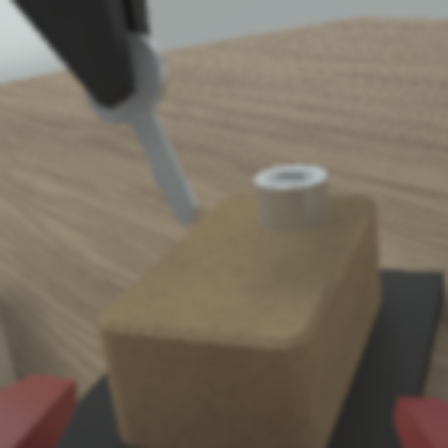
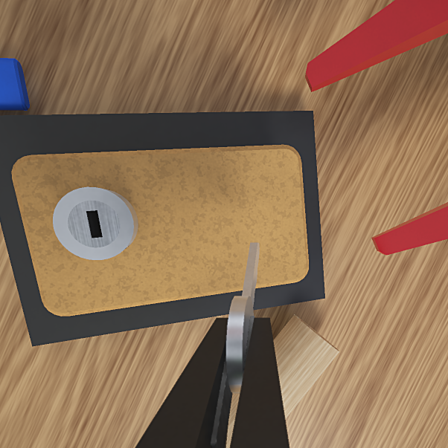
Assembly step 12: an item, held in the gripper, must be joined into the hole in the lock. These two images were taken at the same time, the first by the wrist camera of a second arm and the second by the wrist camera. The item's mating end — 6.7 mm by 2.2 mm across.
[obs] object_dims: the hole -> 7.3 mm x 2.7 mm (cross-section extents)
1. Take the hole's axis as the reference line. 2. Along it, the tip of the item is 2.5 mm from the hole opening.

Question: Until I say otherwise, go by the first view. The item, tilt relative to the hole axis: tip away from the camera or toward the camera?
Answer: toward
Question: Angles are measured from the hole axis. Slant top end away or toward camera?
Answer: toward
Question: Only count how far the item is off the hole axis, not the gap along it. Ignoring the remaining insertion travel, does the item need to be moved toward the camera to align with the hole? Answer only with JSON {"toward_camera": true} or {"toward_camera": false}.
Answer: {"toward_camera": false}
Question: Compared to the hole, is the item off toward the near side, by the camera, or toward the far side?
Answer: Toward the near side, 36.2 mm.
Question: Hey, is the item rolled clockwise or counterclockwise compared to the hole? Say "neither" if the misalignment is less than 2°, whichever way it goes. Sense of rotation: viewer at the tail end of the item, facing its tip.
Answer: neither
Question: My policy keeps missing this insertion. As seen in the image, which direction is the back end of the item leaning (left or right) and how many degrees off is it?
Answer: Left, 20 degrees
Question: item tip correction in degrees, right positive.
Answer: -20
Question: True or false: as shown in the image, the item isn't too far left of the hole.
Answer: False
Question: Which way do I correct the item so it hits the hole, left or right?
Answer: right
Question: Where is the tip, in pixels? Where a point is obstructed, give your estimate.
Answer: (190, 224)
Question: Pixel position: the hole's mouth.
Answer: (290, 176)
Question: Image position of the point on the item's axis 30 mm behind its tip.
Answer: (136, 106)
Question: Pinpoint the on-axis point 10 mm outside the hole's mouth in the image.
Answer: (287, 140)
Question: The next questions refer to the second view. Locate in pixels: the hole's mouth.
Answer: (94, 224)
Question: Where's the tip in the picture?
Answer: (255, 245)
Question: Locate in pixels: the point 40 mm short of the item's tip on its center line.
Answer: (241, 351)
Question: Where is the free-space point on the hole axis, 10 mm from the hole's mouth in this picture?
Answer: (86, 226)
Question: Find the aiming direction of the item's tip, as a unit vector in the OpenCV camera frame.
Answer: [0.00, -0.67, 0.74]
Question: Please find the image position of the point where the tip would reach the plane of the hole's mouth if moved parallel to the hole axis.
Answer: (254, 244)
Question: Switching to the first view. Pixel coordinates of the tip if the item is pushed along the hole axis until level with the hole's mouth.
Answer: (191, 235)
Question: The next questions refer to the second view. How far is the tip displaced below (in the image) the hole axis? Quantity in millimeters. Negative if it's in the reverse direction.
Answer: +6.9
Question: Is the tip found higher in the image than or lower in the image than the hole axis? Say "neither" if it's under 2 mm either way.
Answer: lower
